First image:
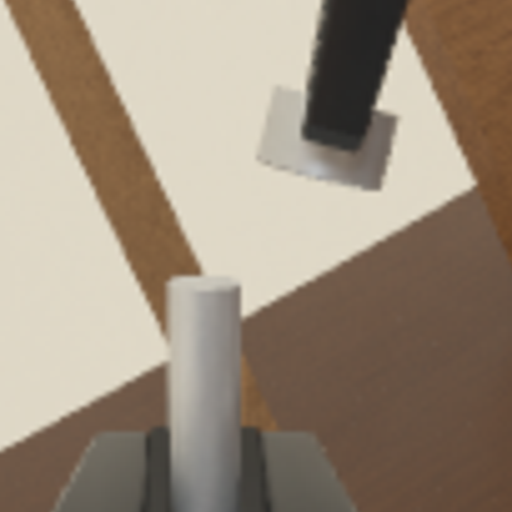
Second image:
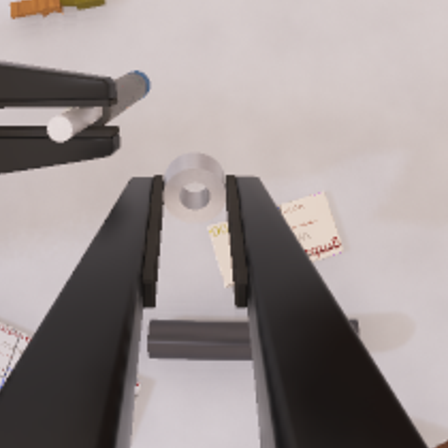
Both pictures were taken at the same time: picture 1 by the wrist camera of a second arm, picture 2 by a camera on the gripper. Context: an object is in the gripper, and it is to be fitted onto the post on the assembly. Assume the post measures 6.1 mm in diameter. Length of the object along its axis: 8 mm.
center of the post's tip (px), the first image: (205, 282)
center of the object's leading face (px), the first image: (318, 176)
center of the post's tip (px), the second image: (59, 129)
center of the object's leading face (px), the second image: (194, 179)
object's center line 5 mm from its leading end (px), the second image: (194, 189)
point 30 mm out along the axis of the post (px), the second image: (15, 154)
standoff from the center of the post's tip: 5 mm
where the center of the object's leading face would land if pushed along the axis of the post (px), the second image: (196, 174)
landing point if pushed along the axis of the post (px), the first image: (317, 219)

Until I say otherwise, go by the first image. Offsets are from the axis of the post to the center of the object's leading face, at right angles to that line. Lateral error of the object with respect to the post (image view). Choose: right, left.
Right

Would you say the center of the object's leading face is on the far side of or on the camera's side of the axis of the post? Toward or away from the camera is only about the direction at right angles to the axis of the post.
far side

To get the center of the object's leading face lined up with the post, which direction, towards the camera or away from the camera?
towards
